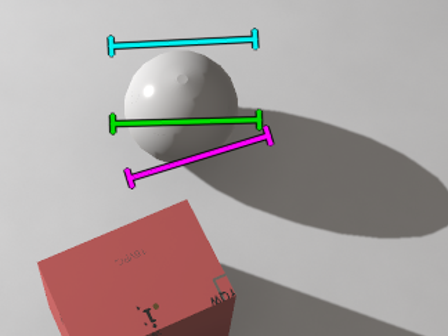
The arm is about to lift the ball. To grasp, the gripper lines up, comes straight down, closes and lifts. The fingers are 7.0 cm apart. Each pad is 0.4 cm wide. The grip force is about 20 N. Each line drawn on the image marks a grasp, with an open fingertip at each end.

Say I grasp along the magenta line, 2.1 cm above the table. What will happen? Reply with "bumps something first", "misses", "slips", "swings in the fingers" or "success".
slips
